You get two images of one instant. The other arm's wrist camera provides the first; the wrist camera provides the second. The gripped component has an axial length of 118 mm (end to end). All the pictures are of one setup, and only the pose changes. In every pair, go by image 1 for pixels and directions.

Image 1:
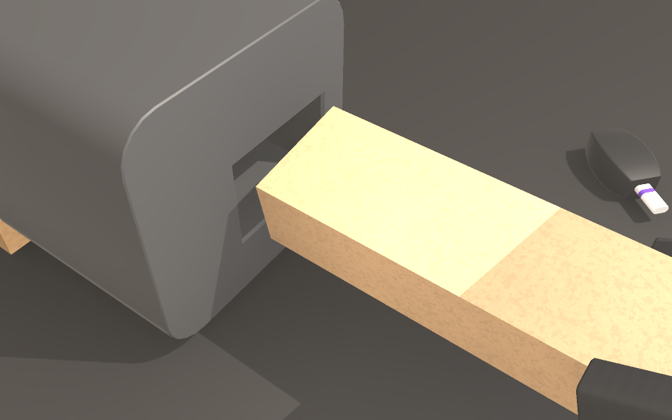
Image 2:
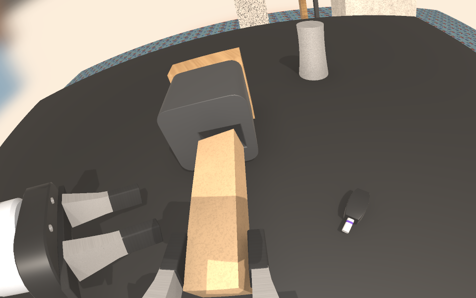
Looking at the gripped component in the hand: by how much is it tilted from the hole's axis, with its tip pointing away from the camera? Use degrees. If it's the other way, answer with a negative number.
+1

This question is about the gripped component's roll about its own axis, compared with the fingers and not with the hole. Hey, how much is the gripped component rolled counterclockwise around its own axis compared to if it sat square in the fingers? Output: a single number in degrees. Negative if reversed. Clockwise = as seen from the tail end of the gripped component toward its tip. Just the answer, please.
+17

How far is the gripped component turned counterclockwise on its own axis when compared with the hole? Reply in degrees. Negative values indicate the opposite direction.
+10
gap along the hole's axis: 7 mm

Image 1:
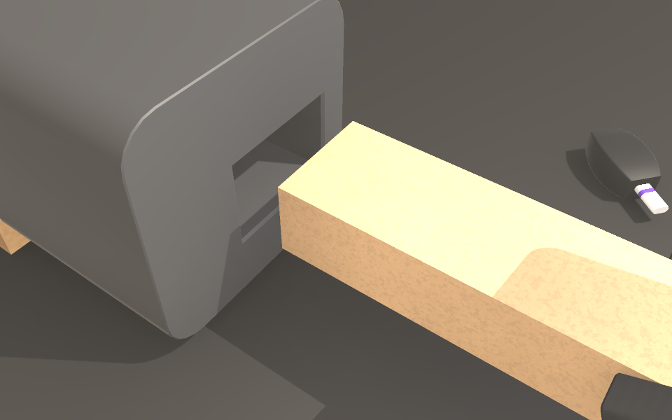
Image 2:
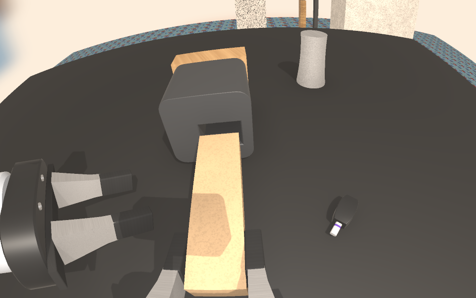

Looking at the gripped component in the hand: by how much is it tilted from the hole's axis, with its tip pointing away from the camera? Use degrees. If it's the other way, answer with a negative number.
0

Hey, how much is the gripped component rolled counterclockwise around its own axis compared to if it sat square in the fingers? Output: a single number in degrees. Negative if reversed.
0

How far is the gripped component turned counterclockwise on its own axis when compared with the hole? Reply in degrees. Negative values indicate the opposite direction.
0
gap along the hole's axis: 12 mm
